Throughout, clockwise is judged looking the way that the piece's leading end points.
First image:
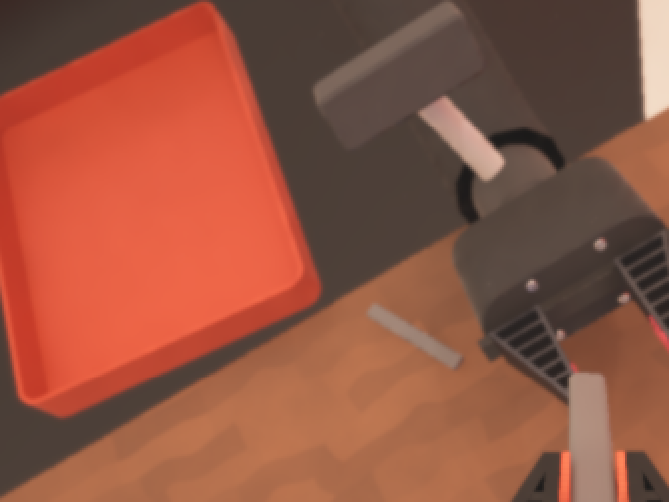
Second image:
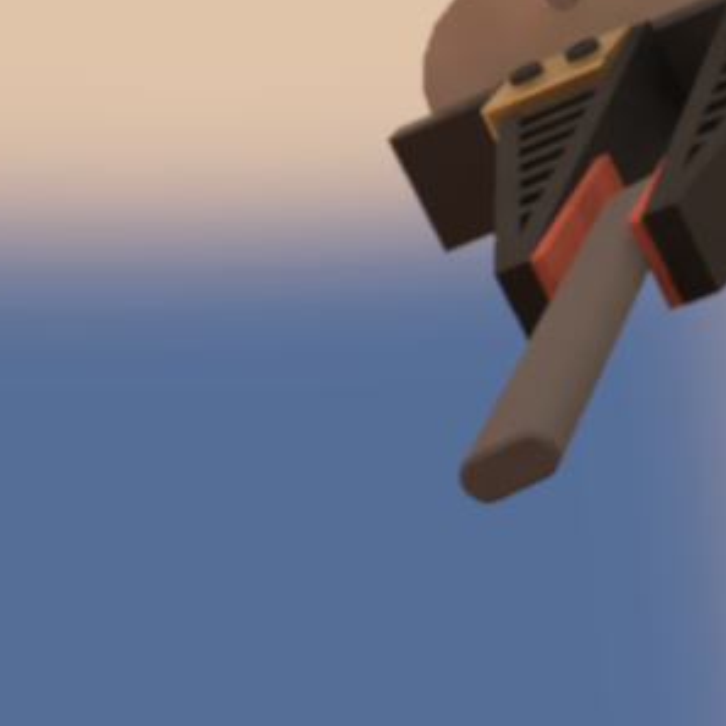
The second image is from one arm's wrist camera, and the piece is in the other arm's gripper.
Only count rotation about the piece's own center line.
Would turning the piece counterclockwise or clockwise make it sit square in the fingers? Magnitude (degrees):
Counterclockwise, 5°
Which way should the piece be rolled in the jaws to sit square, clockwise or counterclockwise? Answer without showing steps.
Counterclockwise
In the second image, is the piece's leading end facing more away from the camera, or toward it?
Toward
